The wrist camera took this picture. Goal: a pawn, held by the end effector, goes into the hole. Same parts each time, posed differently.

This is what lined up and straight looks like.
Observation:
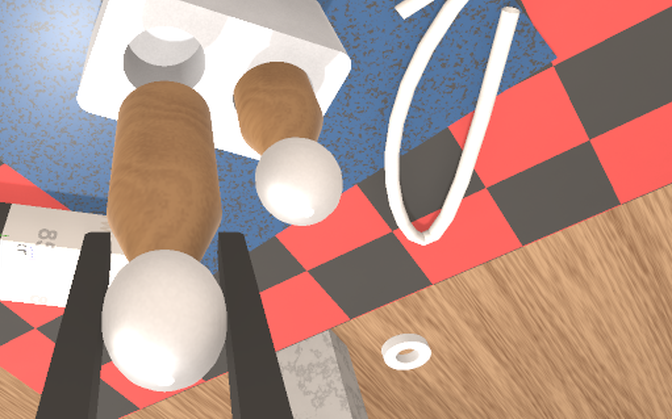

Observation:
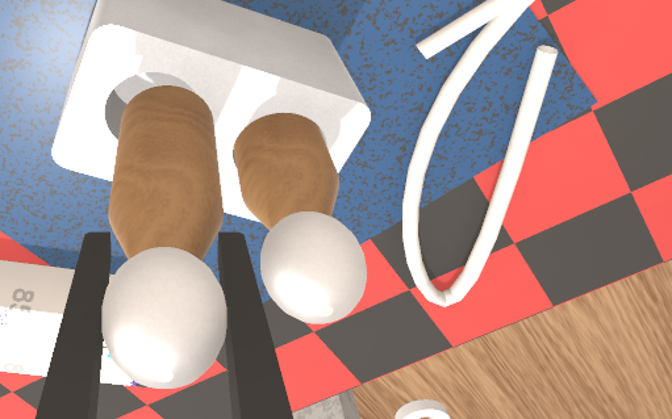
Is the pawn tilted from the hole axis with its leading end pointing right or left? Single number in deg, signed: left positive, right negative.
-0.8
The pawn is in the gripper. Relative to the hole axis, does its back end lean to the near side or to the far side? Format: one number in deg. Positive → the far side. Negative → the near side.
-0.9

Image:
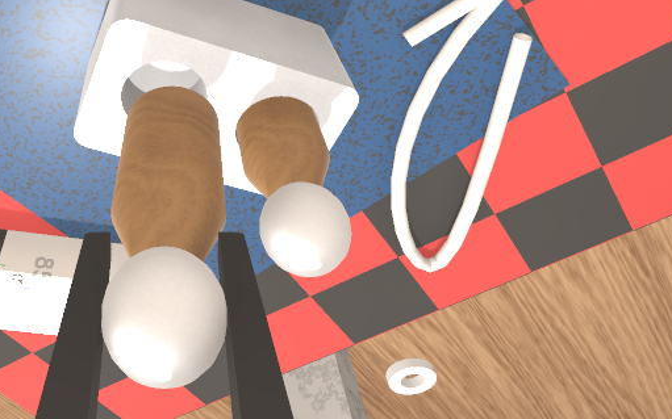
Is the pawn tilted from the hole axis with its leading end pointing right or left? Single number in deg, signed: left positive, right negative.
-2.1
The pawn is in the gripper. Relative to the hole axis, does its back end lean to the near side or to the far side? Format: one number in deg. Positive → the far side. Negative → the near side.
-3.1

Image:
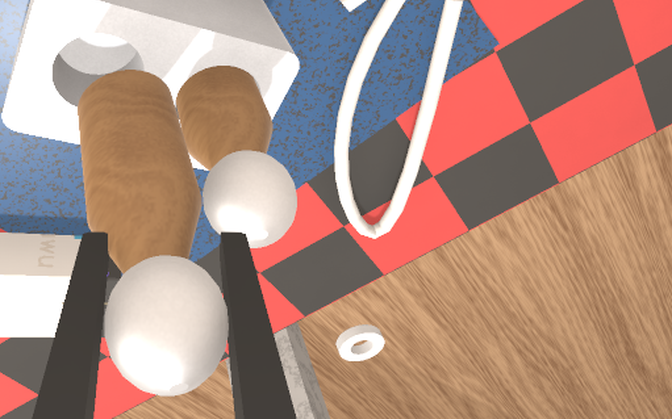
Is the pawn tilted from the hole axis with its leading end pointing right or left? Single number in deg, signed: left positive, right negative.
4.4
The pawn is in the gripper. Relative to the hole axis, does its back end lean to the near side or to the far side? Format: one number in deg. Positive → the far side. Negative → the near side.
5.9

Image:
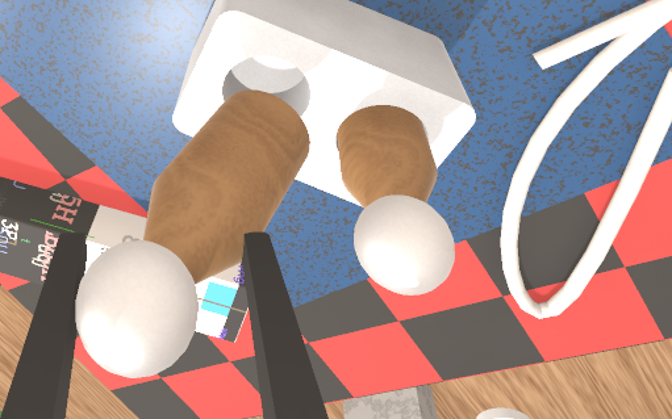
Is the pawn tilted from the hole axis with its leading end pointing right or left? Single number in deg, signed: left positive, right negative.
-20.5
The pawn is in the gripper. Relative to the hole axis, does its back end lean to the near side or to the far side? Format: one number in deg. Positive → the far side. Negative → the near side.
0.3

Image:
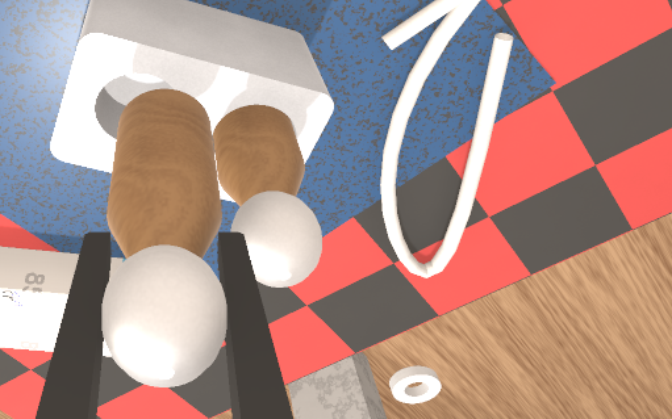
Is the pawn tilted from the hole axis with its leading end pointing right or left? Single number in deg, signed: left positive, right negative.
-0.2
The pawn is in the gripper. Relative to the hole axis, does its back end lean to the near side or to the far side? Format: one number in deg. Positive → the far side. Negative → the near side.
-3.4
